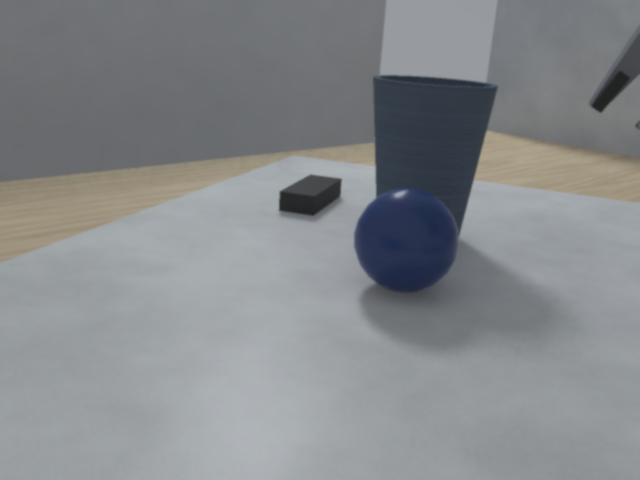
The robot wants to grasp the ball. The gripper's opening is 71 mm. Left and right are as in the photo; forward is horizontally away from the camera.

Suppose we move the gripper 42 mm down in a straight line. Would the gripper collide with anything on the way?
No.
